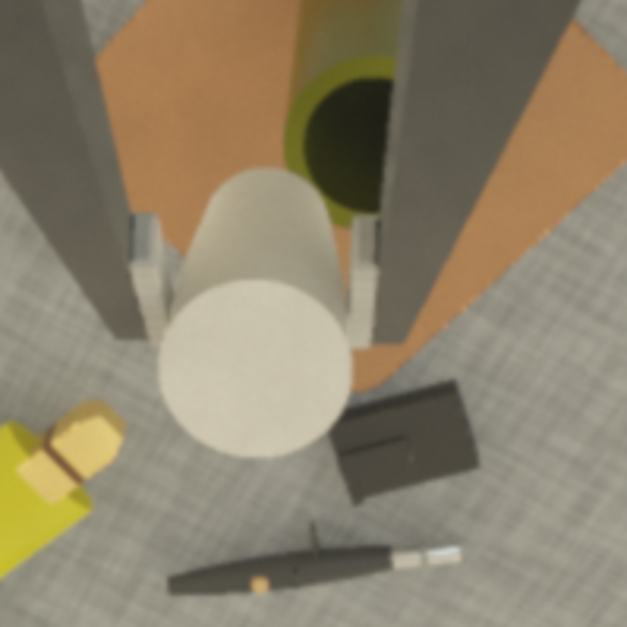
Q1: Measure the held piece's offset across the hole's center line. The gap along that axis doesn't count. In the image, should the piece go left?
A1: No
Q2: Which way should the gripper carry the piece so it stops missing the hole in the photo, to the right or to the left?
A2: It should carry it to the right.
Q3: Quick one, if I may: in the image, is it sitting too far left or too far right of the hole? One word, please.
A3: left
